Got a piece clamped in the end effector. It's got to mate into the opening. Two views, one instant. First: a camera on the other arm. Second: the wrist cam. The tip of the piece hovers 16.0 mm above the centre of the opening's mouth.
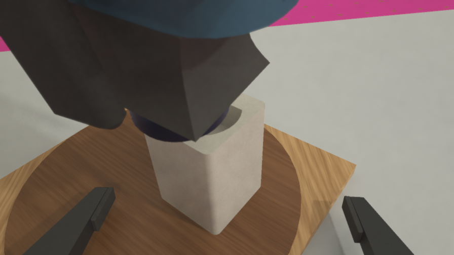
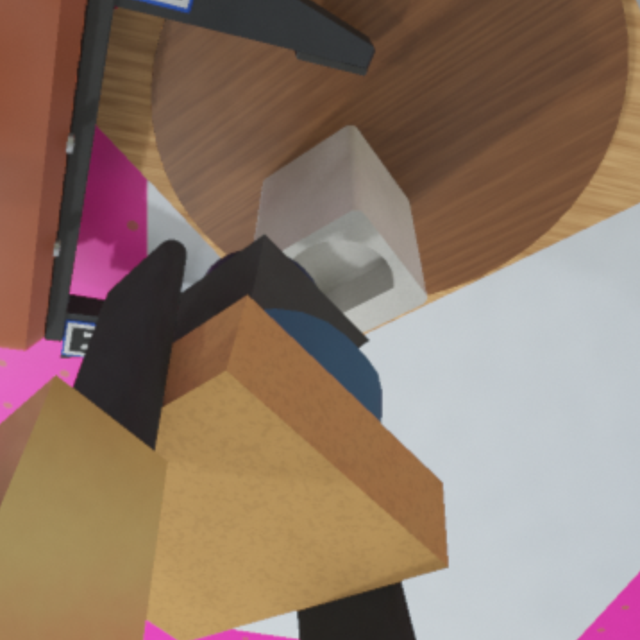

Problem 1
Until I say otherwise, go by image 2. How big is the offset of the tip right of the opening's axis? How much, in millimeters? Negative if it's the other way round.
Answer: -18.1
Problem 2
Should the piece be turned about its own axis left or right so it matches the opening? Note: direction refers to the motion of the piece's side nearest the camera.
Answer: Right
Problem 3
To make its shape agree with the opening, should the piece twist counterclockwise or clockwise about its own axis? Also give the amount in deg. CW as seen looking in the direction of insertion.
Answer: Clockwise, 5.2°
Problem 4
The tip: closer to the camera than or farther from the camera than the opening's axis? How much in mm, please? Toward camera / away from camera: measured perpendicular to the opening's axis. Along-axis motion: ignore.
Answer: Closer, 8.5 mm
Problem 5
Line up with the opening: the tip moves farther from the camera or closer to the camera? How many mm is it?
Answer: Farther, 8.5 mm
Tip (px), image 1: x=181, y=107
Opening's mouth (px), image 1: x=203, y=109
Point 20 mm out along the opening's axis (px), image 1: x=198, y=60
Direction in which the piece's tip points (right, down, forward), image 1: [0.03, 0.70, 0.71]
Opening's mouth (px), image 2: x=337, y=286
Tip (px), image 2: x=261, y=296
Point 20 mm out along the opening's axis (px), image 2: x=338, y=340
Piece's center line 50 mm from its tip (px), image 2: x=214, y=477
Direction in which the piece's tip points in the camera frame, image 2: [0.18, -0.61, 0.77]
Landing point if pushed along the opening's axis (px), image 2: x=266, y=255
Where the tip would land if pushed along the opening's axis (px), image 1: x=187, y=148
